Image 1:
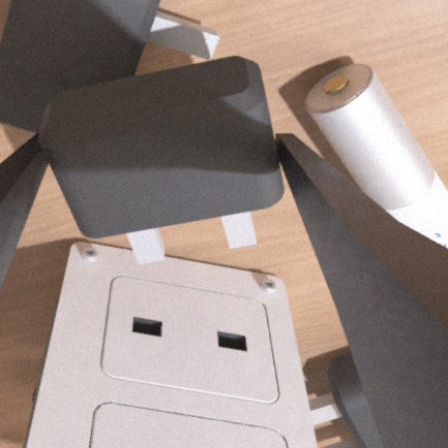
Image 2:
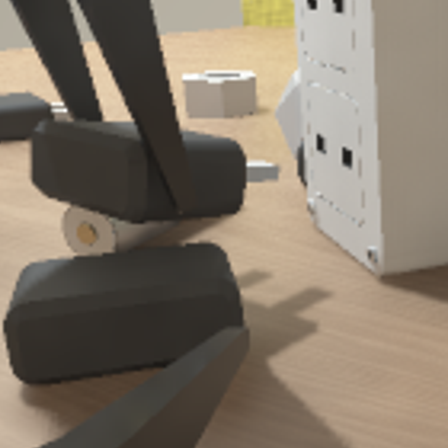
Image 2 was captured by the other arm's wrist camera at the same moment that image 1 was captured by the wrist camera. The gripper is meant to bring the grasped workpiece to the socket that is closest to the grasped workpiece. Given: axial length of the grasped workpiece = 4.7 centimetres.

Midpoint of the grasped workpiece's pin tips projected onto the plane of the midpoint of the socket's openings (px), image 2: (338,154)
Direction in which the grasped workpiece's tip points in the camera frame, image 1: [0.24, 0.80, 0.55]
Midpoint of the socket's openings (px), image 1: (189,334)
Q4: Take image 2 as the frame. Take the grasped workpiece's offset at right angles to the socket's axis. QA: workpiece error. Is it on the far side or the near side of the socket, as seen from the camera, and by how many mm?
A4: Near side, 4.0 mm
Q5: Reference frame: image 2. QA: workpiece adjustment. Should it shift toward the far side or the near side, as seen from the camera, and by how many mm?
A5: Far side, 4.0 mm
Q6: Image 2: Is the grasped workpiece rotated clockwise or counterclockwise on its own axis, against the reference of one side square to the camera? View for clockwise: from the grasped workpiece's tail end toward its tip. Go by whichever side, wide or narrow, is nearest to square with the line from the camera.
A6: Clockwise
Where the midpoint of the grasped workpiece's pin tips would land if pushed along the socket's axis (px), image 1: (173,330)
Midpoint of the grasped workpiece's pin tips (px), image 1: (197,249)
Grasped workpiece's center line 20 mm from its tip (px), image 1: (177,189)
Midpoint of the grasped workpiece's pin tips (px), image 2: (244,165)
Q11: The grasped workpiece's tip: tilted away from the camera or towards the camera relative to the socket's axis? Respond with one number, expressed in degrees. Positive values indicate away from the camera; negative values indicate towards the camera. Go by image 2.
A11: 27
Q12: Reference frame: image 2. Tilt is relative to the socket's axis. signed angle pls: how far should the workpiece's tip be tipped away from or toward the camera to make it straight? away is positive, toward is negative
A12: -27°
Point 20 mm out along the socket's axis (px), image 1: (208,273)
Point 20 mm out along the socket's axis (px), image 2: (264,158)
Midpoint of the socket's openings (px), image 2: (333,150)
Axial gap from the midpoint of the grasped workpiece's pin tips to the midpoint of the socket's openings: 26.5 mm
